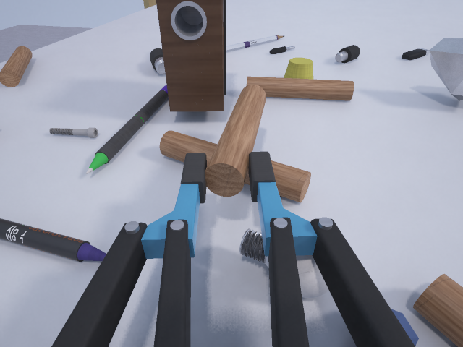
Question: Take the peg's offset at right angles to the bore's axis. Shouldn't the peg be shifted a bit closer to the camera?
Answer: Yes

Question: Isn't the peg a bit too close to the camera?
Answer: No

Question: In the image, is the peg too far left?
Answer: No

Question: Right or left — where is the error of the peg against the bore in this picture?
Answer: Right

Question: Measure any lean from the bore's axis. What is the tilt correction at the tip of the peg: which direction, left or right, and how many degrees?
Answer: Left, 12.1°

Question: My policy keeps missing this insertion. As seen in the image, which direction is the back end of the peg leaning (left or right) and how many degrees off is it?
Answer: Left, 12.1 degrees

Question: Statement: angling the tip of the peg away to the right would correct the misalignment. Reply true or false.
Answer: false
